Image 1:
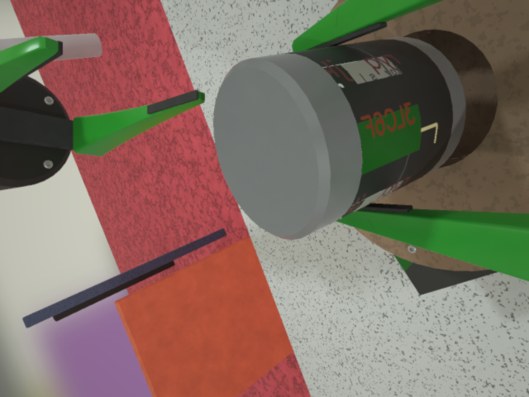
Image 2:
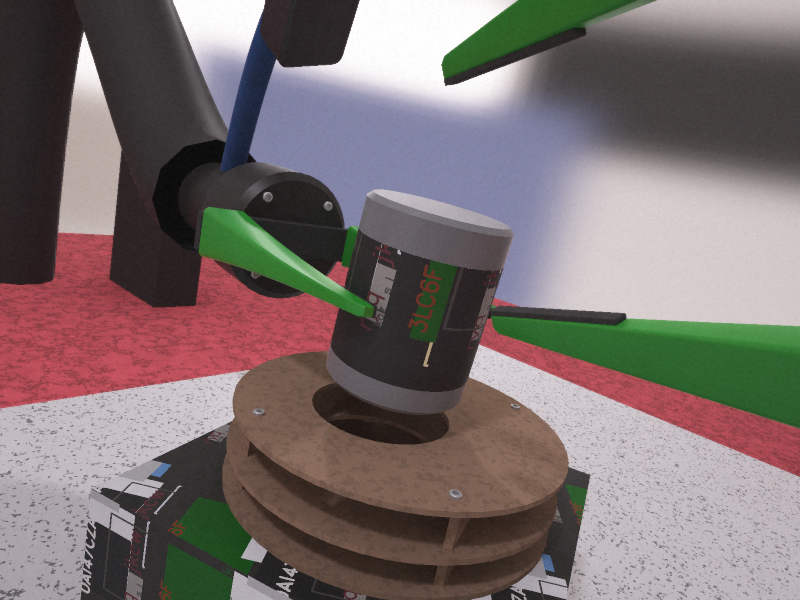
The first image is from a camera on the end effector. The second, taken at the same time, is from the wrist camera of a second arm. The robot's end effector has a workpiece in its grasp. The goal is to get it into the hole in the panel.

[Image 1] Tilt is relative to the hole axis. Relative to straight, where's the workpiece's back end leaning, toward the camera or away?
It's leaning away from the camera.
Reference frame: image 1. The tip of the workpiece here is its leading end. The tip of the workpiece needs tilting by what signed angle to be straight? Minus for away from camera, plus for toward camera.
-5°
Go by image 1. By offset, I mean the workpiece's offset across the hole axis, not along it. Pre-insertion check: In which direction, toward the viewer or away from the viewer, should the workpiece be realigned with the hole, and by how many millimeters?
Toward the viewer, 3 mm
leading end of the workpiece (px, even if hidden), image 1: [397, 111]
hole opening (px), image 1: [421, 103]
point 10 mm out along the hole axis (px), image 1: [409, 107]
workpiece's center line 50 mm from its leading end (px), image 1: [305, 141]
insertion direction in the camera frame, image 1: [0.74, -0.31, 0.59]
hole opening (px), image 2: [381, 409]
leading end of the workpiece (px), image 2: [393, 381]
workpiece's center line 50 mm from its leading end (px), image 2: [427, 259]
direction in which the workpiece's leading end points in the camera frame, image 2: [-0.25, 0.93, 0.27]
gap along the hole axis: 13 mm
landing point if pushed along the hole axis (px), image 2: [386, 412]
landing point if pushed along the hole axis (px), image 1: [414, 105]
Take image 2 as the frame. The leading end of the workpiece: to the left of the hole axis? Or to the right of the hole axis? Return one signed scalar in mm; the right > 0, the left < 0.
2
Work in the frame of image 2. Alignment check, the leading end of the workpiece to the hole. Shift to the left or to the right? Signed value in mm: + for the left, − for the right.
2
